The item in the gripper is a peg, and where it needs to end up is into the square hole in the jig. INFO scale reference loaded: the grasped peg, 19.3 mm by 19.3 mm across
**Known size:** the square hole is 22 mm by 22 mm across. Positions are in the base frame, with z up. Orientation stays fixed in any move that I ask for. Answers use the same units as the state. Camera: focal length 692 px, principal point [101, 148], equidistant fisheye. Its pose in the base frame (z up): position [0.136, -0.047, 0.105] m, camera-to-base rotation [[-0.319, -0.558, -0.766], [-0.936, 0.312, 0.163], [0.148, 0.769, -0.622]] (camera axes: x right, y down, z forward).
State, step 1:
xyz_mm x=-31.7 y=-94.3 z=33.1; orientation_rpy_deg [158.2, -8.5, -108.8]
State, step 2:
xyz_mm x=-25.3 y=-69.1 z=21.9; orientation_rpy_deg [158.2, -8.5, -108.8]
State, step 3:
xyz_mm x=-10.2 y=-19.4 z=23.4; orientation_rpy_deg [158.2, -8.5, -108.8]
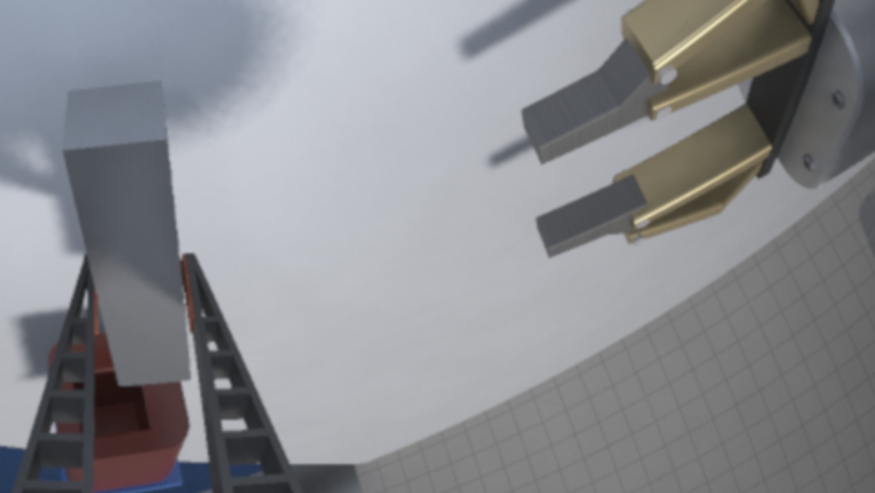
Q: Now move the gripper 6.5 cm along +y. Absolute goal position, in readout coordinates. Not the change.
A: x=-10.2 y=45.6 z=23.4
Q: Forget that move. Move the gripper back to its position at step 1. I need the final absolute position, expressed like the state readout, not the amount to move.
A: x=-31.7 y=-94.3 z=33.1
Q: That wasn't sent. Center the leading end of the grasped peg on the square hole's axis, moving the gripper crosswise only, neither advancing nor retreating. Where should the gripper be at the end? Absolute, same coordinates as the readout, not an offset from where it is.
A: x=-6.5 y=-8.4 z=23.3
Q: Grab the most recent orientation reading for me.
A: [158.2, -8.5, -108.8]
